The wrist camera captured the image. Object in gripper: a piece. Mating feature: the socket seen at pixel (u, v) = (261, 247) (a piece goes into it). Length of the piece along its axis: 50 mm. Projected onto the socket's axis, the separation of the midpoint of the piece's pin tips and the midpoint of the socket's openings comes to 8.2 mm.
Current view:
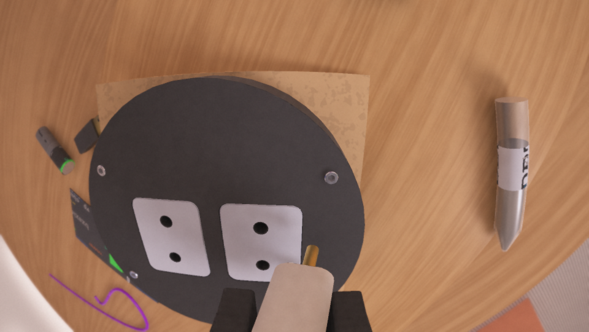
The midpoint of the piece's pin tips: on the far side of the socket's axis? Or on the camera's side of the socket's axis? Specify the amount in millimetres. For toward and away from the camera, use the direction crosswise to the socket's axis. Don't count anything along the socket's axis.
Far side, 1 mm

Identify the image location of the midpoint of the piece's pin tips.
(311, 265)

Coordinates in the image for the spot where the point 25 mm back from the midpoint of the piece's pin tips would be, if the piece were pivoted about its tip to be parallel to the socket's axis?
(314, 317)

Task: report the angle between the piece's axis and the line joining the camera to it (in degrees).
50 degrees

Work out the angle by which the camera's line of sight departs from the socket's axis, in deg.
39 degrees

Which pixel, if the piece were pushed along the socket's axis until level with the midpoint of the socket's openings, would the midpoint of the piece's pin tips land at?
(310, 252)

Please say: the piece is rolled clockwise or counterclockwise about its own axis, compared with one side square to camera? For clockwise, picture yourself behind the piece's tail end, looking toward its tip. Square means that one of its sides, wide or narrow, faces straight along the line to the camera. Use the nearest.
Counterclockwise

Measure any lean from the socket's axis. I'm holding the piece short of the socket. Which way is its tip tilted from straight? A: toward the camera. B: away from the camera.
A

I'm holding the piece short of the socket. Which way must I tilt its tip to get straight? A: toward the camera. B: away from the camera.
B

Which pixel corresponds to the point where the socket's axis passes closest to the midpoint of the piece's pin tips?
(259, 260)

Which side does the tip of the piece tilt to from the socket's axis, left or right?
Right

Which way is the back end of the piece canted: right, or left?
It's canted left.

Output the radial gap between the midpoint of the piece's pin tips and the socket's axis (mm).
20 mm
